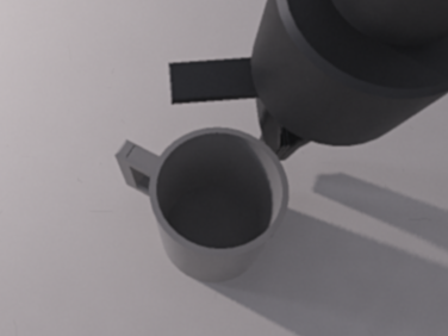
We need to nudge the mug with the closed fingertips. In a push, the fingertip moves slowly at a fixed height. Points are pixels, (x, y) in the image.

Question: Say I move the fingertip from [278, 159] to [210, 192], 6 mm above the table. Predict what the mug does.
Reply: It slides, and turns counterclockwise by about 20° (seen from above).

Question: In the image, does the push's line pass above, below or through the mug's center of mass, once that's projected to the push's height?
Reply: Above it

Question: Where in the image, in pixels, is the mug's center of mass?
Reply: [205, 210]

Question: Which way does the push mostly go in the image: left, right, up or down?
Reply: left
